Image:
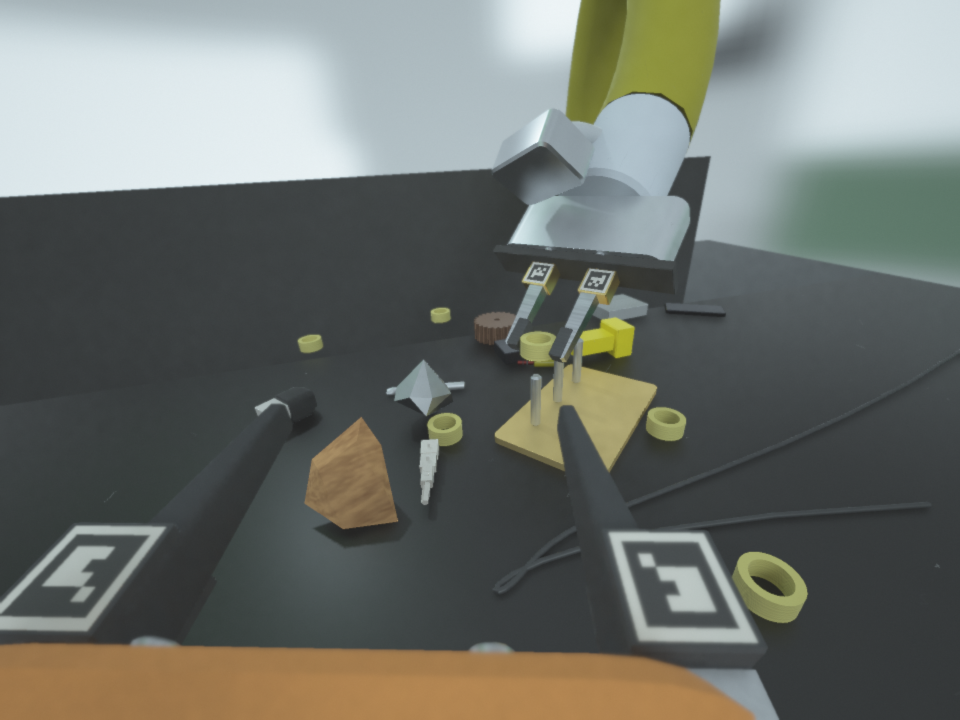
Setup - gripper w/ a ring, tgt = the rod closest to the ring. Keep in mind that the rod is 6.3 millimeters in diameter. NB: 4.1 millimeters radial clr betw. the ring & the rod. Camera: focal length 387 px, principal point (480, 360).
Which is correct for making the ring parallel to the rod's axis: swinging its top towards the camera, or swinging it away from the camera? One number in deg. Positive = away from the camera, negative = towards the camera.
0

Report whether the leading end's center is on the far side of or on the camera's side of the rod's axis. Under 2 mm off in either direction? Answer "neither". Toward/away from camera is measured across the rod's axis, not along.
far side
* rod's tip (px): (536, 375)
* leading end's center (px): (538, 353)
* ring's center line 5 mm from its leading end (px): (538, 346)
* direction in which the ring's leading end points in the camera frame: [0.05, 0.89, 0.44]
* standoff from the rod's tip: 10.4 mm
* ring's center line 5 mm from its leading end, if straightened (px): (538, 346)
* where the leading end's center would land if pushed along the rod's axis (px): (537, 369)
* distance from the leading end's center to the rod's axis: 8.1 mm
